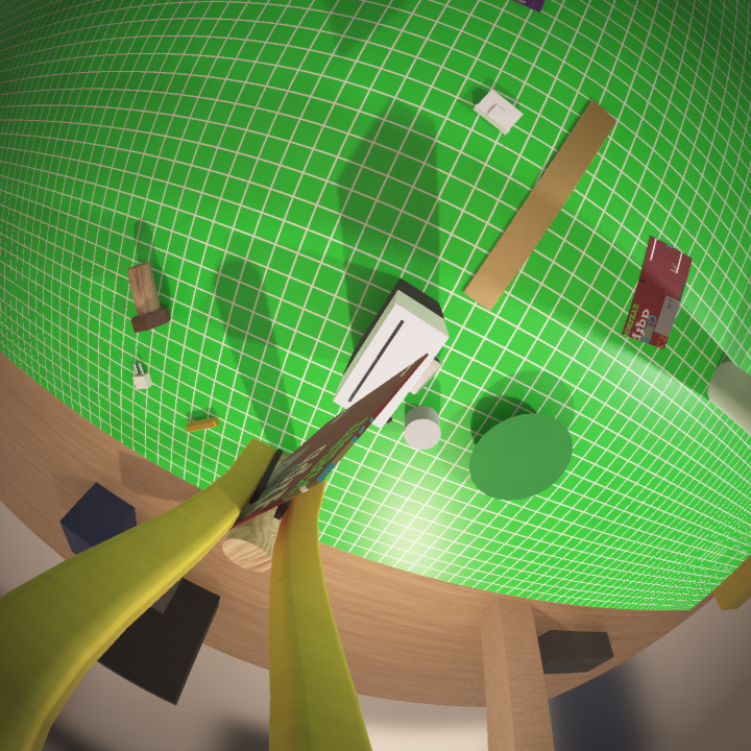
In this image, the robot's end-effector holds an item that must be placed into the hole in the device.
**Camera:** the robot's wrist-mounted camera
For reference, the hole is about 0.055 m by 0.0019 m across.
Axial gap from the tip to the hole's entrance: 0.0455 m
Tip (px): (373, 391)
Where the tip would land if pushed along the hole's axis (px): (382, 351)
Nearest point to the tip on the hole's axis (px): (363, 405)
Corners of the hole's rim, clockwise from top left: (400, 320), (404, 322), (350, 402), (347, 400)
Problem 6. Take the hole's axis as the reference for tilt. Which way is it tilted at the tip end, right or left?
right
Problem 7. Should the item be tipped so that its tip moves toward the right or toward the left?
Its tip should move toward the left.
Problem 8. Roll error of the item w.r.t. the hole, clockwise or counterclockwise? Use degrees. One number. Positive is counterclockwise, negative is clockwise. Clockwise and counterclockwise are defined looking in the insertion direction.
-18
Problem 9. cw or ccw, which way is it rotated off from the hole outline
cw
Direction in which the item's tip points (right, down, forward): [0.32, -0.28, 0.91]
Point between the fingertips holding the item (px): (287, 462)
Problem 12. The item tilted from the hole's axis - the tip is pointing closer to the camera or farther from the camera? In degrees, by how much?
Farther, 4 degrees
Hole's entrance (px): (374, 363)
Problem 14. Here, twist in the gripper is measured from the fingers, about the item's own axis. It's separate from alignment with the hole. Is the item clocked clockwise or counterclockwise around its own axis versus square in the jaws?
Clockwise
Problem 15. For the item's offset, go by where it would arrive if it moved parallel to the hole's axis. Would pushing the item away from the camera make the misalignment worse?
No
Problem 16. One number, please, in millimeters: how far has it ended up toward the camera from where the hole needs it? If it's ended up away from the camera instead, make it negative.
+7.6 mm
